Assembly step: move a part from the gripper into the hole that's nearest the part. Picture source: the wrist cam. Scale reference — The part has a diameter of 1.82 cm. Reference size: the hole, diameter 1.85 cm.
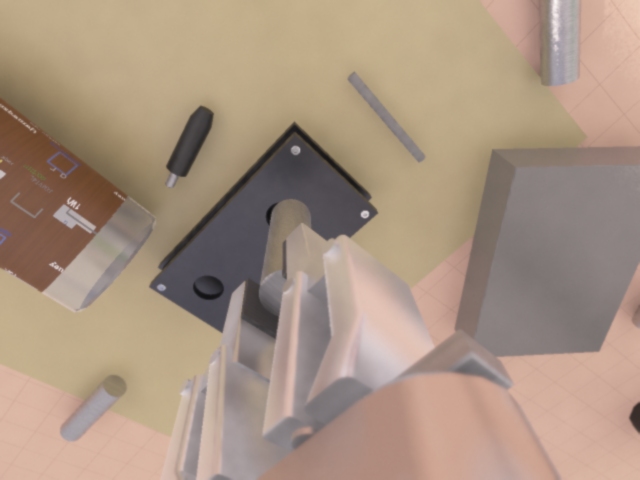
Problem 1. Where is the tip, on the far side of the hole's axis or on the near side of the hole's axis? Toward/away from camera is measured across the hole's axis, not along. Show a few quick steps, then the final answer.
Tip at (291, 217), hole at (282, 216)
Gap along the axis ≈ 37.0 mm
Pushed straight in, it lands at (290, 186)
Its miss has a component of 30.6 px to the near side
Scale that way ≈ 1.66 px/mm
Offset = 30.6 / 1.66 = 18.4 mm
=> Near side
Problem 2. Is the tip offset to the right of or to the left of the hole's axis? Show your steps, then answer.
Tip at (291, 217), hole at (282, 216)
Gap along the axis ≈ 37.0 mm
Pushed straight in, it lands at (290, 186)
Its miss has a component of 8.2 px right
Scale that way ≈ 1.83 px/mm
Offset = 8.2 / 1.83 = 4.5 mm
=> Right
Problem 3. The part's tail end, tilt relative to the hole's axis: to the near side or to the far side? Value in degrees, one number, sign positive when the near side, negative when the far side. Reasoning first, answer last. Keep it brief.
If it were straight, the part would be seen about 27° from end-on
It's seen about 22° from end-on
Its tail end leans 27 - 22 = 5° to the near side, so its tip points to the far side
=> 5
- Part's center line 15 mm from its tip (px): (290, 230)
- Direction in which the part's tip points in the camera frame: [-0.04, -0.42, 0.90]
